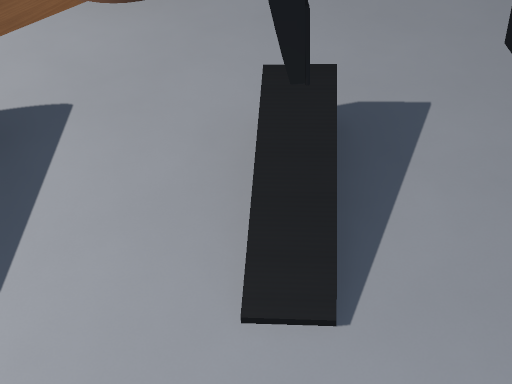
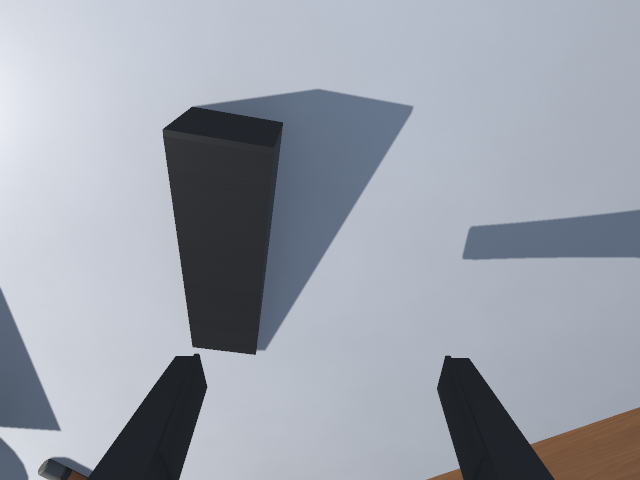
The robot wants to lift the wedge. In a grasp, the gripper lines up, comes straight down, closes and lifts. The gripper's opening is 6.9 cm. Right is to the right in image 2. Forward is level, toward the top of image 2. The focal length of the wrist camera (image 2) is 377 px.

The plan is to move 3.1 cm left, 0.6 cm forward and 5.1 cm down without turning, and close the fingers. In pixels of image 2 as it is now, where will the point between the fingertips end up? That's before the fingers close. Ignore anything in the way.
(245, 253)

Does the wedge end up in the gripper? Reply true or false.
true

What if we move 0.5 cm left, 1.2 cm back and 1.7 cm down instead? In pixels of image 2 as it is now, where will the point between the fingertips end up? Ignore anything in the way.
(308, 354)

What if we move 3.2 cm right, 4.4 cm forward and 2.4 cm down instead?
(437, 200)

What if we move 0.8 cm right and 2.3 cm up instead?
(356, 451)

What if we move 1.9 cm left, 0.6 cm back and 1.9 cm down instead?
(267, 337)
